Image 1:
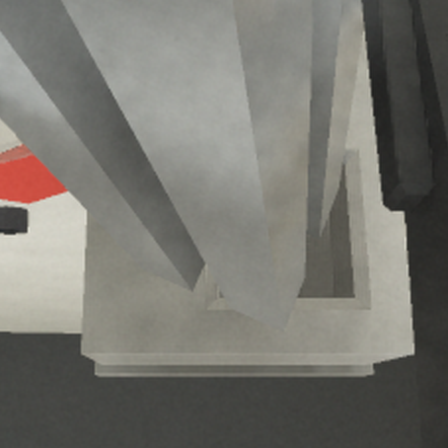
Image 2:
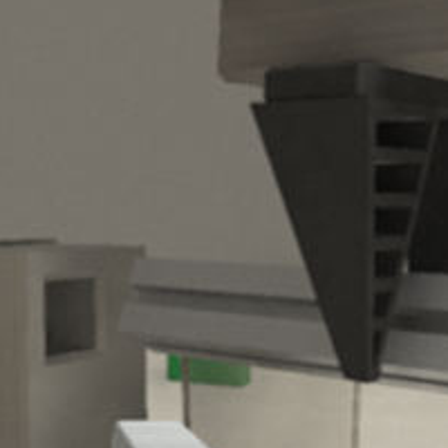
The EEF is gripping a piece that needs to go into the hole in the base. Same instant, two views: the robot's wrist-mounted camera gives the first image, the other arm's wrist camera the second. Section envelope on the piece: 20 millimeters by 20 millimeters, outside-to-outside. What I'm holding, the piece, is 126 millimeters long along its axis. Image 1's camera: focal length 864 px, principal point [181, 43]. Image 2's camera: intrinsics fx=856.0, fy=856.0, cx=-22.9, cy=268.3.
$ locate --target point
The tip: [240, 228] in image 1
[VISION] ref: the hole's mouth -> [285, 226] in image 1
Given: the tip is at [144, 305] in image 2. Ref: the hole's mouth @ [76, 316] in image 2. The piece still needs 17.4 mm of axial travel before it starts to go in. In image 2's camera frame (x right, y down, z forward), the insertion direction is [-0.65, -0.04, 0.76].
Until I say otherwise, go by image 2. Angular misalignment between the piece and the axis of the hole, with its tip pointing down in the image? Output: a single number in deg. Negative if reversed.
-0.6
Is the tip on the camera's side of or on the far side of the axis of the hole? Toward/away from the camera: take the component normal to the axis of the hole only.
far side
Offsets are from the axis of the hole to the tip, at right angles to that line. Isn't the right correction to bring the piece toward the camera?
Yes
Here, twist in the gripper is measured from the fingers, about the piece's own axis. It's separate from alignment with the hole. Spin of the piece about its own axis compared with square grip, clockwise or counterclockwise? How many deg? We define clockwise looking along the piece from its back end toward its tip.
24.2° clockwise
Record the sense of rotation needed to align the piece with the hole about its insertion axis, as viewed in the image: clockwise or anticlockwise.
anticlockwise
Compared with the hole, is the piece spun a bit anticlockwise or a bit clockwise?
clockwise
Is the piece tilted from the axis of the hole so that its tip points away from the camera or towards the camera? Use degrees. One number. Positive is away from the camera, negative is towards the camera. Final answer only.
-7.3
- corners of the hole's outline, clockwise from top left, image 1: [216, 161], [347, 161], [357, 296], [219, 296]
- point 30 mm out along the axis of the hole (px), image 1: [312, 179]
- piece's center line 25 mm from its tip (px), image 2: [233, 314]
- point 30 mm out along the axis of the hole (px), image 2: [164, 326]
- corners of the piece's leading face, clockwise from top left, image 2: [135, 256], [170, 282], [154, 352], [116, 330]
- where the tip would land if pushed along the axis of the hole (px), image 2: [95, 301]
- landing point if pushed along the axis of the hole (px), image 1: [233, 250]
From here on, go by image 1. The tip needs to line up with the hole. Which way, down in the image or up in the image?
up
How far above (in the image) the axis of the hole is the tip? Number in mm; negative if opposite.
-3.6
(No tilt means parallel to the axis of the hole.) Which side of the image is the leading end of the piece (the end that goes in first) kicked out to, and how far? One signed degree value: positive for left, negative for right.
-7.1°
